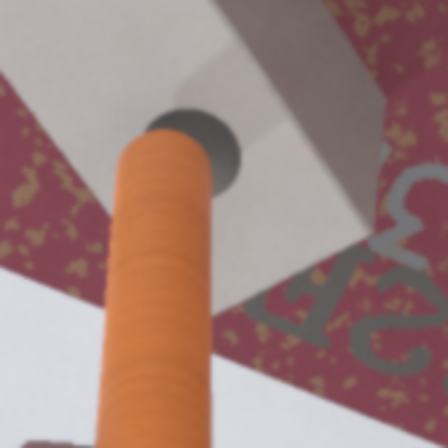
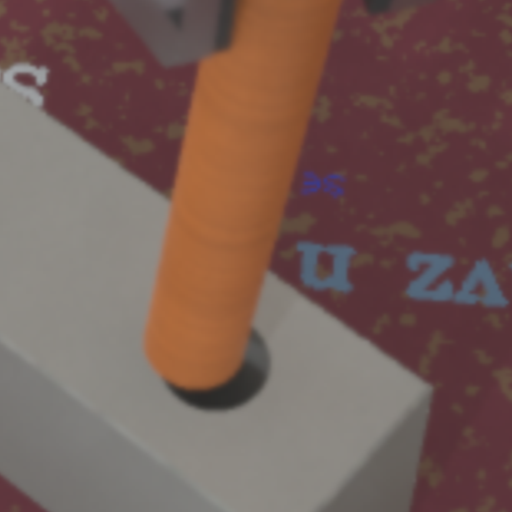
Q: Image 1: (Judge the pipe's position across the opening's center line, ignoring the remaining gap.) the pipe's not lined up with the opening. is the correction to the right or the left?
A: to the right
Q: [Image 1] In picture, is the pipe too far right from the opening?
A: No
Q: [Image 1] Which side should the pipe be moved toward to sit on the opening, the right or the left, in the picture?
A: right
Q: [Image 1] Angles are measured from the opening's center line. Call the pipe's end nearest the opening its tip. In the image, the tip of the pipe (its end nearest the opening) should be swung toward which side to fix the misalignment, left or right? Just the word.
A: right
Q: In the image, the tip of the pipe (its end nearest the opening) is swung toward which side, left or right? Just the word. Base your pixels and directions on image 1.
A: left
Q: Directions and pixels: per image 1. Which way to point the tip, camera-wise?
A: Toward the camera.
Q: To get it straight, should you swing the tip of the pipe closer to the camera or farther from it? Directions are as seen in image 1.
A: closer
